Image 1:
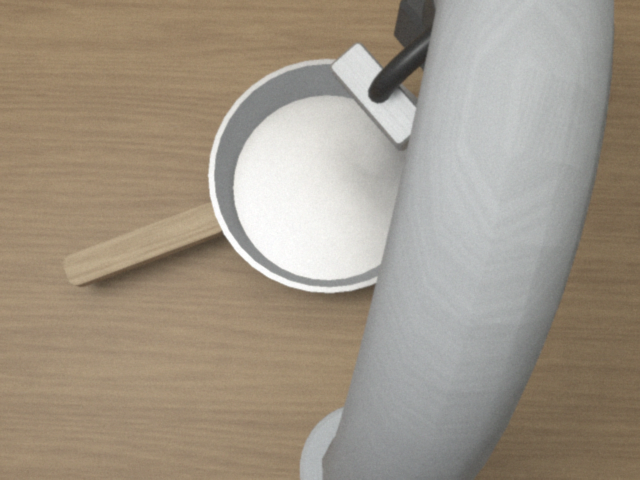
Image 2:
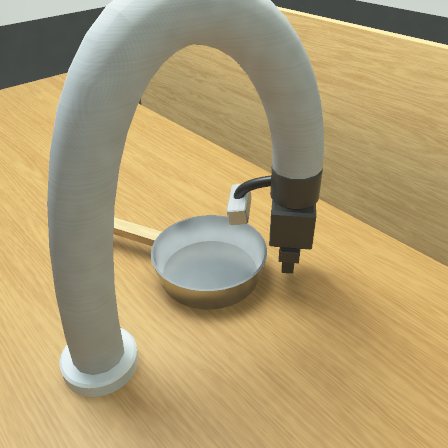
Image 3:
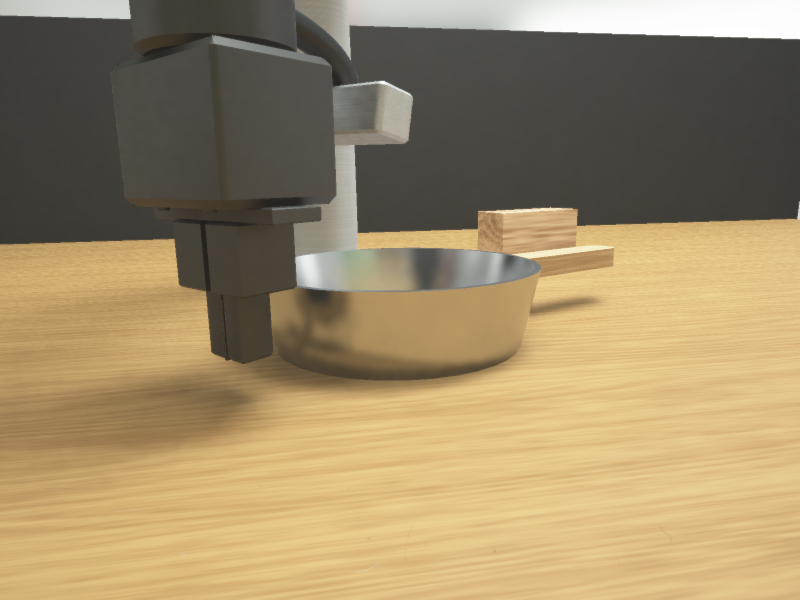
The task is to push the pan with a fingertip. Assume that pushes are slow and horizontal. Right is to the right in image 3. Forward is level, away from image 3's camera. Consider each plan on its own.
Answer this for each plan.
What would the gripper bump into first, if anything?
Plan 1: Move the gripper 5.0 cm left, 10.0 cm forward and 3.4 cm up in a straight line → Nothing
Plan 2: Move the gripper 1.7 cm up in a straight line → Nothing
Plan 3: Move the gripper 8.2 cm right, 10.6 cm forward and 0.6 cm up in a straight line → The pan
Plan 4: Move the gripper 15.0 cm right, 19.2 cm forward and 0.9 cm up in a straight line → The pan
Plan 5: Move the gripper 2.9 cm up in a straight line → Nothing
